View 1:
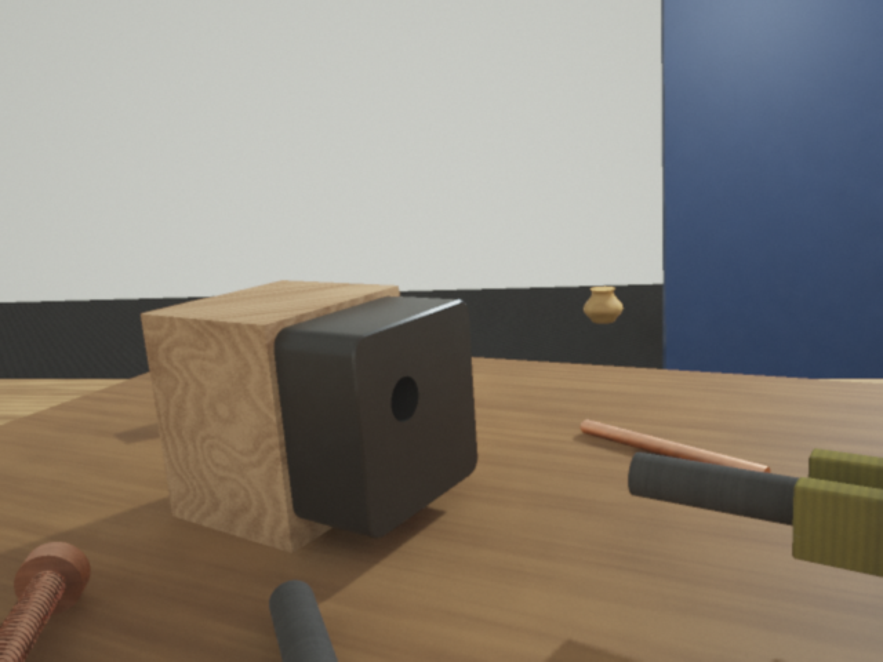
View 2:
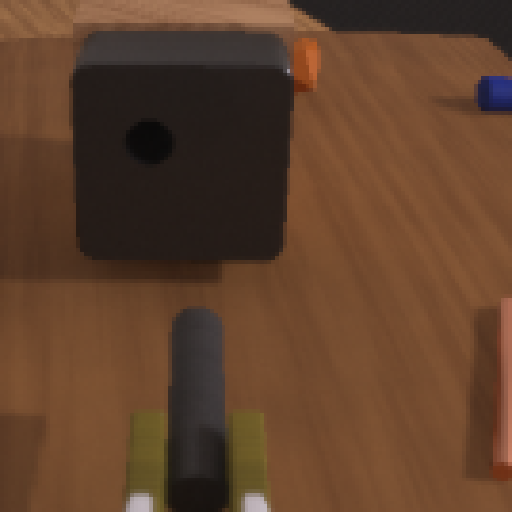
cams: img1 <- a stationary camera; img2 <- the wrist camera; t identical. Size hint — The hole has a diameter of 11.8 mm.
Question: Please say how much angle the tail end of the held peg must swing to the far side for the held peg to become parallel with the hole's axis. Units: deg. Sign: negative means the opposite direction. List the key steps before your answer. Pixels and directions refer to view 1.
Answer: Tip at [635, 473]
30 mm back along its center line: [774, 498]
If it were straight, that would be at [774, 498]
The difference has a component of 0.0 px to the far side
At about 0.9 px/mm, that's 0.0 / 0.9 = 0.0 mm
Its tail end leans asin(0.0 / 30) = 0° that way
So: 0
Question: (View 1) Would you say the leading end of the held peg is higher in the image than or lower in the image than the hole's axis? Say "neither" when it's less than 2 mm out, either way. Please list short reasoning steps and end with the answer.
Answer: Tip at [635, 473], hole at [405, 399]
Gap along the axis ≈ 56.2 mm
Pushed straight in, it lands at [434, 438]
Its miss has a component of 34.3 px toward the bottom of the picture
Scale that way ≈ 3.84 px/mm
Offset = 34.3 / 3.84 = 8.9 mm
So: lower
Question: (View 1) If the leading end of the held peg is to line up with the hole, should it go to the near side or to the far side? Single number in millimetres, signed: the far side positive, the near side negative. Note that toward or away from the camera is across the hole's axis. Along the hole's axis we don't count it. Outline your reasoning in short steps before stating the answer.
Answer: View 1: tip at [635, 473], hole at [405, 399]
View 2: tip at [197, 328], hole at [149, 143]
Let g be the gap along the axis, d the offset away from view 1's camera, and s the offset downward in view 1
s ≈ 8.9 mm
In view 1 it looks 55.0 mm out along the axis: 0.81 g + 0.58 d - 0.02 s = 55.0
In view 2 it looks 12.8 mm across the axis (right is positive): 0.95 d - 0.3 s = 12.8
Solving: g = 56.5 mm, d = 16.3 mm
So: -16.3
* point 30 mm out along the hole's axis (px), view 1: [508, 414]
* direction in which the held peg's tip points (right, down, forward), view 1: [-0.83, -0.07, 0.55]
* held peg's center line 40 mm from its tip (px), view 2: [197, 466]
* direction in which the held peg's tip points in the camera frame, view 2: [0.00, -0.67, 0.75]
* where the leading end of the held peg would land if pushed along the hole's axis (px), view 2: [197, 199]
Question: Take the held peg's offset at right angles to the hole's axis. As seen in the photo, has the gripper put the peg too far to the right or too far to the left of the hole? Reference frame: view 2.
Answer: It has put it too far to the right.
